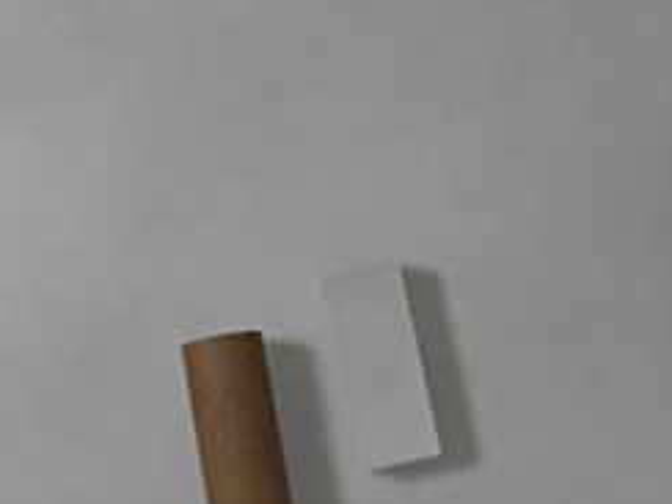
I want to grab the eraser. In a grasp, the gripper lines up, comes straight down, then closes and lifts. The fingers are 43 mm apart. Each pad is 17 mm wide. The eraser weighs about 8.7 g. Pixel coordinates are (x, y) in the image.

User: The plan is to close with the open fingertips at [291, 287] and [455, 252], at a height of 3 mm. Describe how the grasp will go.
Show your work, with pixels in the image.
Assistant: Way in: clear.
The fingers overlap it by 8 mm from their tips.
Width at the pads: 19 mm
Once gripped, the pads press on it head-on.
Weight: about 8.7 g
Center of mass: [381, 365], 22 mm horizontally from the middle of where it's gripped
The pads can hold that.
Answer: It's held firmly, and lifts cleanly.
